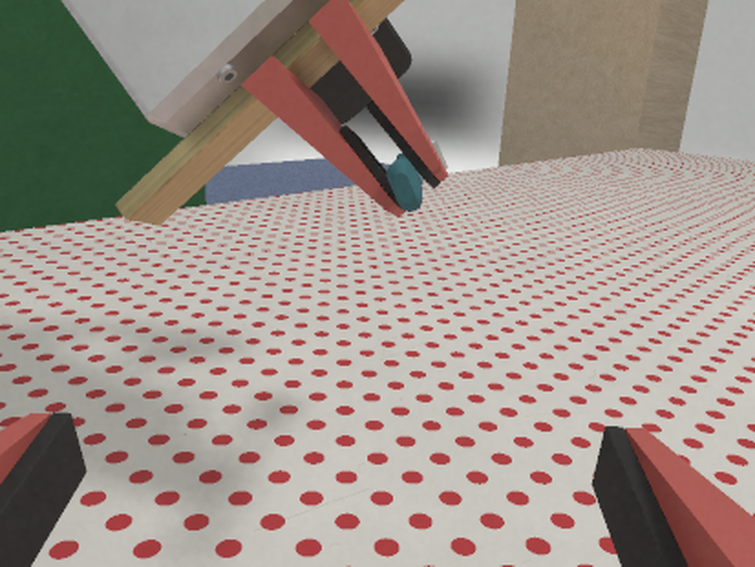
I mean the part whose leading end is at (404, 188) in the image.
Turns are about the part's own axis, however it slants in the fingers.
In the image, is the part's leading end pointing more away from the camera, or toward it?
toward
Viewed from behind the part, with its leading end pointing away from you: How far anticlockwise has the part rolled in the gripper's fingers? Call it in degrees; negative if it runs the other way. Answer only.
15
